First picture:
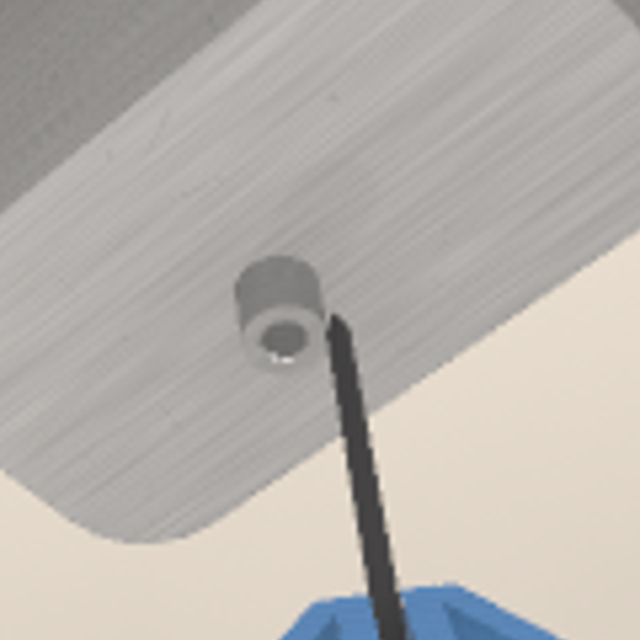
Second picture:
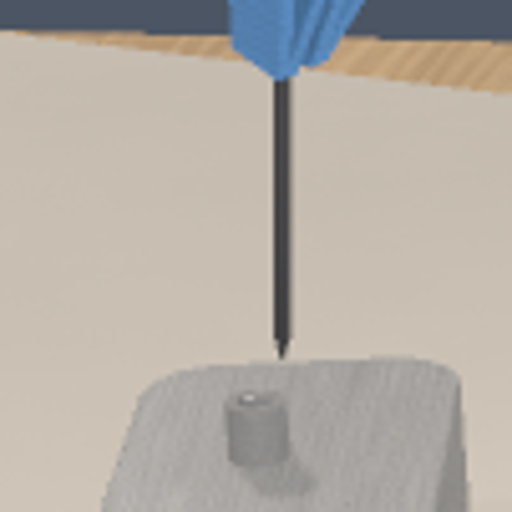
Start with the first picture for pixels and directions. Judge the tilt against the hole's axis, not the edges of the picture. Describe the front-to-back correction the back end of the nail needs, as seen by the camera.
Leaning away from the camera

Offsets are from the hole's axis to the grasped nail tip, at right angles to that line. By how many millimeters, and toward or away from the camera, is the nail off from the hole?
8.6 mm toward the camera.

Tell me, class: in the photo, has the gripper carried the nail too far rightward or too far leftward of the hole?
It has carried it too far rightward.
